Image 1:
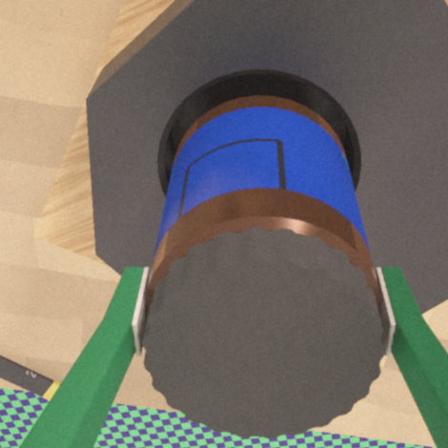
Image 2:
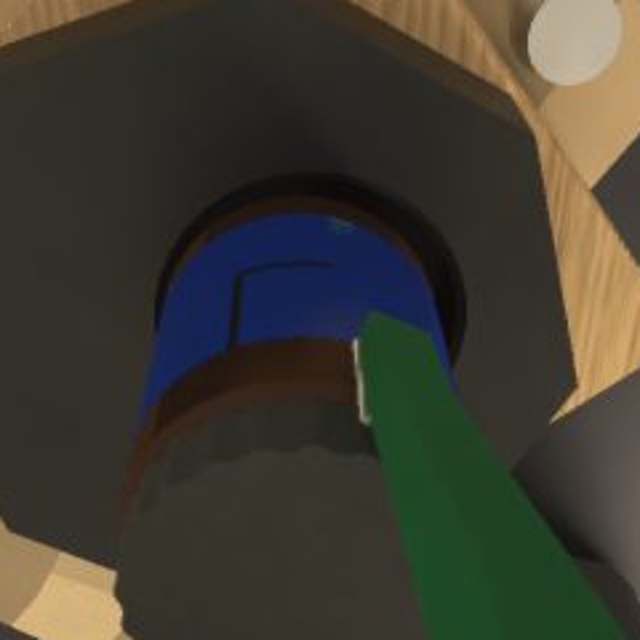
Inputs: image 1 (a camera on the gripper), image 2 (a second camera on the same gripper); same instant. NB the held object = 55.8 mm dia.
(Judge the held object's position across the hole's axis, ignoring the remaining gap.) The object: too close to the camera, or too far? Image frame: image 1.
Too far

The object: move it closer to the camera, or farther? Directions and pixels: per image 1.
Closer
